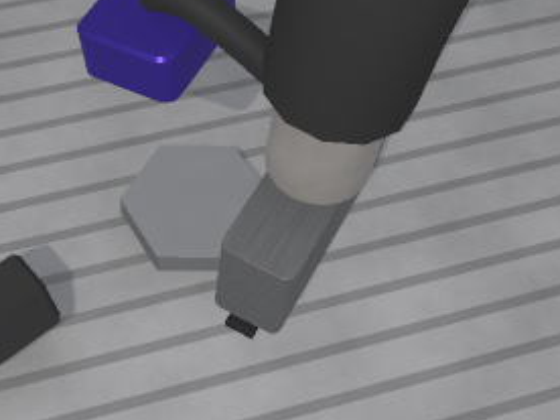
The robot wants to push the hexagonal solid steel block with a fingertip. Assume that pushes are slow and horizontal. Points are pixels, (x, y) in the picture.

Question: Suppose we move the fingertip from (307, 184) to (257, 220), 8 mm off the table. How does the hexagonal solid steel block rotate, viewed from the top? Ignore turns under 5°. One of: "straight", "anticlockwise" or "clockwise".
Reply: clockwise
